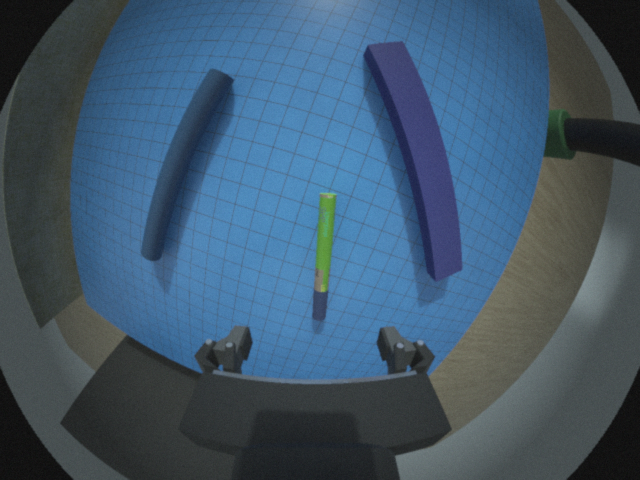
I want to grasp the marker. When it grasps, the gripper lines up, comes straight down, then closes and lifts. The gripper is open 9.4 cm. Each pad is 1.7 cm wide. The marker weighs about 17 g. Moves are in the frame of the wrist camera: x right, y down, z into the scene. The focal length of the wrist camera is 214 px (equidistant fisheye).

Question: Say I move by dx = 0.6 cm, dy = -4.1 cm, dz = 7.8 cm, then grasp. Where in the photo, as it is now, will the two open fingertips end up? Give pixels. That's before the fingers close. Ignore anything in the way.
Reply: [277, 267] and [366, 268]

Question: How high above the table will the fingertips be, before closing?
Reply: 0.6 cm

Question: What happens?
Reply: It's held firmly, and lifts cleanly.

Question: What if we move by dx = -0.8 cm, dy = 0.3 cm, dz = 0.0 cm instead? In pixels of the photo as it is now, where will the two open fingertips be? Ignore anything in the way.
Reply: [241, 337] and [366, 339]

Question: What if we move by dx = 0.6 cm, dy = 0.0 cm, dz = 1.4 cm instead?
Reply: [264, 328] and [381, 327]

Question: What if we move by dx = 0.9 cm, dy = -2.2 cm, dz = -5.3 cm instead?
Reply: [232, 340] and [423, 337]

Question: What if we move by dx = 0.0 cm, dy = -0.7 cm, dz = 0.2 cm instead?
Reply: [251, 324] and [378, 325]
